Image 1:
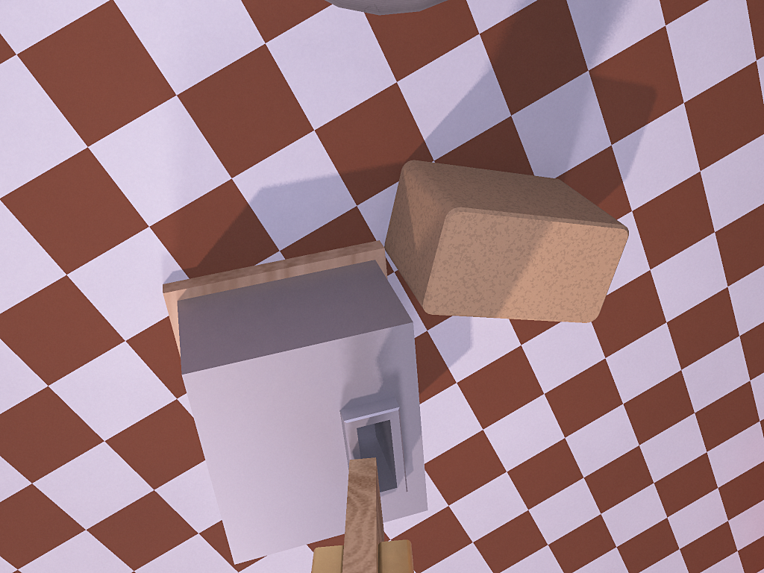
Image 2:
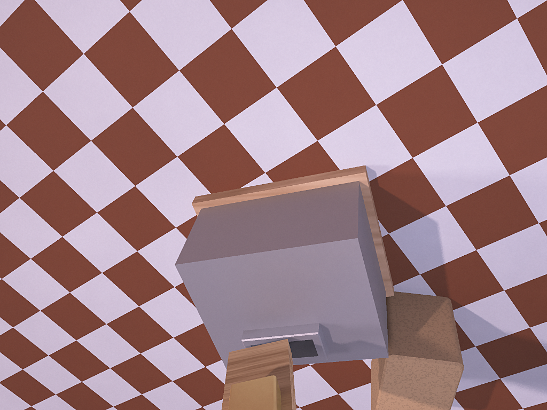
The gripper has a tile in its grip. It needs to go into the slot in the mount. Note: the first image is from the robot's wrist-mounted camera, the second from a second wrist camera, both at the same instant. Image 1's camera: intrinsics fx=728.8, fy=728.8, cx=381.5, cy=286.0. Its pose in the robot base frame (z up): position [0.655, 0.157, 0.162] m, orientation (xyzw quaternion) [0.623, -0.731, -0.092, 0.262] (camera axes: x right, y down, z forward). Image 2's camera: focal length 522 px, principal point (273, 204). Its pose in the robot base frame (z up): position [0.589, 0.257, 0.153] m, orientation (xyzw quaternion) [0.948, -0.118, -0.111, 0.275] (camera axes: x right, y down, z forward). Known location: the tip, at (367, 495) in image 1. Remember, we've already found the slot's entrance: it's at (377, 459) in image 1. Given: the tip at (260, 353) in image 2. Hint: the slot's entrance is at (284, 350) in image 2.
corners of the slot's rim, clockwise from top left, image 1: (356, 428), (390, 419), (397, 487), (365, 496)
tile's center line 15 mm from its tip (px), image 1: (366, 536)
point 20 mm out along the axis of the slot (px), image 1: (403, 523)
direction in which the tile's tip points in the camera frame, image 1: [-0.01, -0.29, 0.96]
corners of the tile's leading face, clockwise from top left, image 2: (229, 351), (287, 338), (292, 354), (234, 367)
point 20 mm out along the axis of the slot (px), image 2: (275, 404)
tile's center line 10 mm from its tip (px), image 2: (260, 372)
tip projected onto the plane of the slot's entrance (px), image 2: (262, 343)
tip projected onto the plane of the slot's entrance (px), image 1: (362, 483)
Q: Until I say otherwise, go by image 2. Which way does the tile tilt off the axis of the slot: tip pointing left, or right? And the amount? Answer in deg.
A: 6.4 deg left
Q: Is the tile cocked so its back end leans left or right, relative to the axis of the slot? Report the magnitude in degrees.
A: 6.4 deg right
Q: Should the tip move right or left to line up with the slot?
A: right
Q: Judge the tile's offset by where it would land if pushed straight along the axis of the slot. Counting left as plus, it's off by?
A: 7.2 mm
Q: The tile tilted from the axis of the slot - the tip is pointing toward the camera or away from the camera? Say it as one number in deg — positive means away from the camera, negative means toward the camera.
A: 17.9
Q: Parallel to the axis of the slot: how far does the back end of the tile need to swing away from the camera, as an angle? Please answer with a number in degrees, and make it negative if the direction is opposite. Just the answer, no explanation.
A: 17.9
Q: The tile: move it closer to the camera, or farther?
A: Farther
